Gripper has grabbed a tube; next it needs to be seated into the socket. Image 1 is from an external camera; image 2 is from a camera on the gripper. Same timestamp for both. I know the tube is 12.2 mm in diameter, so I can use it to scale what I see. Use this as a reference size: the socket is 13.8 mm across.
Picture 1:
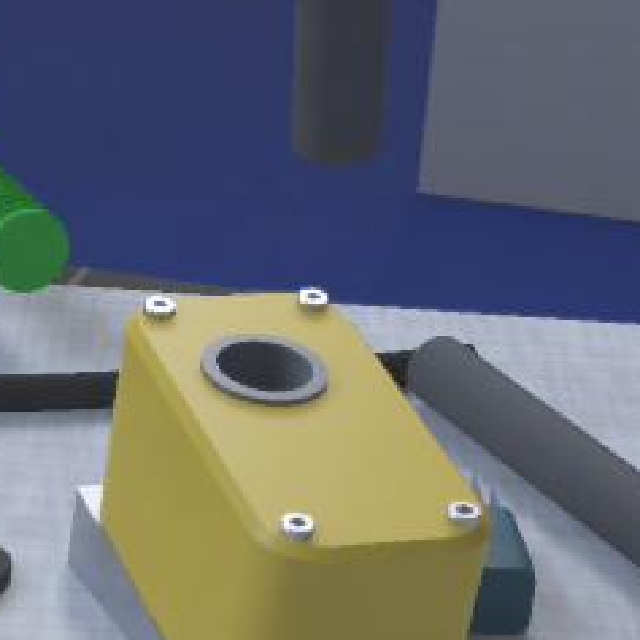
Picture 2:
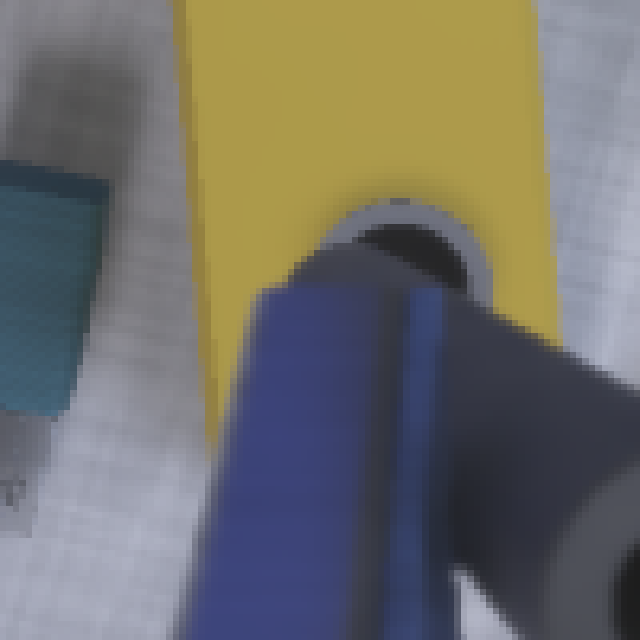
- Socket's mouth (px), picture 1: [264, 366]
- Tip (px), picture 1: [337, 143]
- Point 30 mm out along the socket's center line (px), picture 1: [299, 170]
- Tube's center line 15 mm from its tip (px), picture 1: [342, 39]
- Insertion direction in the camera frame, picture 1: [-0.12, 0.78, 0.61]
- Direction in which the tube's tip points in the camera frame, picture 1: [0.01, 0.76, 0.65]
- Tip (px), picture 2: [349, 316]
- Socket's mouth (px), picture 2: [399, 294]
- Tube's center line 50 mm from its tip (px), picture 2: [436, 388]
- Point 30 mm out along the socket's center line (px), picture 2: [397, 329]
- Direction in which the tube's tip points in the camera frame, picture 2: [-0.24, 0.00, 0.97]
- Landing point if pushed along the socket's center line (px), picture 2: [358, 278]
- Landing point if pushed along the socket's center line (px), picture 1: [295, 371]
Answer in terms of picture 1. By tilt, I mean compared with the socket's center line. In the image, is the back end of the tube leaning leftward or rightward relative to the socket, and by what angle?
Leftward, 7°
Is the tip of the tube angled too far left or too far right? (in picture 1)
Too far right
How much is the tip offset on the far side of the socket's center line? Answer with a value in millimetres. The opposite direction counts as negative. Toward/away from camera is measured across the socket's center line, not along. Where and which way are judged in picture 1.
-0.1
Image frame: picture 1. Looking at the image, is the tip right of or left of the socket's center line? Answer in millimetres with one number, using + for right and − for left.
4.3
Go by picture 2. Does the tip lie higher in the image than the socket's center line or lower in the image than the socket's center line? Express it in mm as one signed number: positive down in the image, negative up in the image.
-1.6
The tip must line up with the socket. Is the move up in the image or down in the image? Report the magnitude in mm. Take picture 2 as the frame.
Down, 1.6 mm
